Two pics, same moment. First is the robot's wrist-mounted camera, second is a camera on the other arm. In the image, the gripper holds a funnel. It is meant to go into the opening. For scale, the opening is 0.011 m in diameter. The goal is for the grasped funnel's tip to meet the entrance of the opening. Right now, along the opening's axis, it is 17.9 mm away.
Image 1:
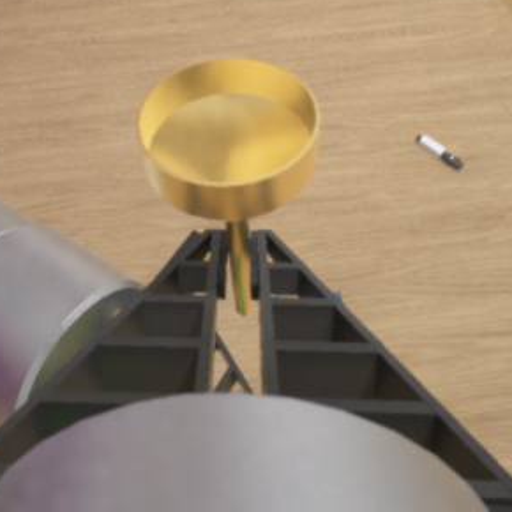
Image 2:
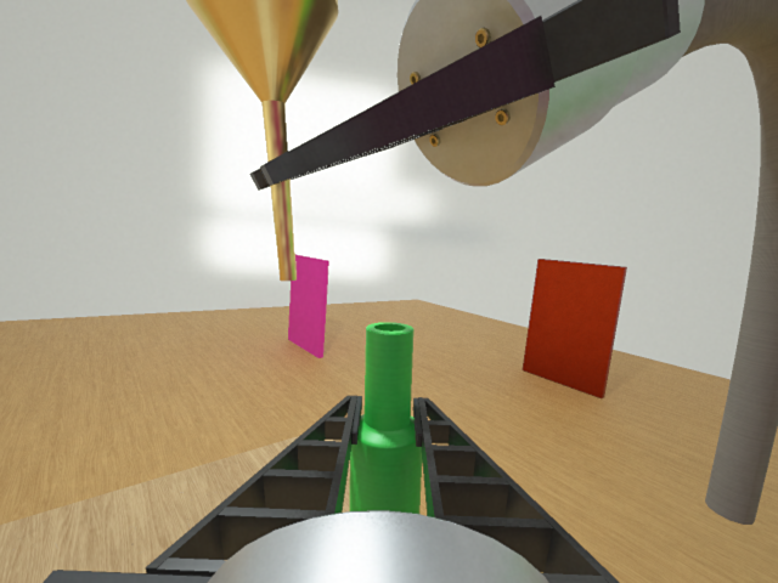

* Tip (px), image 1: (243, 307)
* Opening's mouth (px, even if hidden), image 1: (241, 465)
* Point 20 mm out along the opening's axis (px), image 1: (242, 451)
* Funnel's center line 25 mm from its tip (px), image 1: (239, 261)
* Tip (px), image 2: (288, 279)
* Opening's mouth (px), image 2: (389, 327)
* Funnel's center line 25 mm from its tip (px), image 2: (280, 190)
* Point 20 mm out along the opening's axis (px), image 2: (391, 270)
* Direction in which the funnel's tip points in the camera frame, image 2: [0.02, 0.97, 0.23]
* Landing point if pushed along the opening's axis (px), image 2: (288, 339)
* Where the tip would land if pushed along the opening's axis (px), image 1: (243, 329)
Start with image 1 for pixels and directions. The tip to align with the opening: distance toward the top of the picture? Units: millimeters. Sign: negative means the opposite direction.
-35
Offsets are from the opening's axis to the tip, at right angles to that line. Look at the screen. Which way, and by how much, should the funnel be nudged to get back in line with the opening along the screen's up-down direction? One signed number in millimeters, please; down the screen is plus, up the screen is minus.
+35 mm
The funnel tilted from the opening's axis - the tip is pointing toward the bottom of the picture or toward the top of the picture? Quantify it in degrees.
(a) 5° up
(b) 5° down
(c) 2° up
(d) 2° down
b
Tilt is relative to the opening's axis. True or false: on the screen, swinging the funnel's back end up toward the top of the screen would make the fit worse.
True
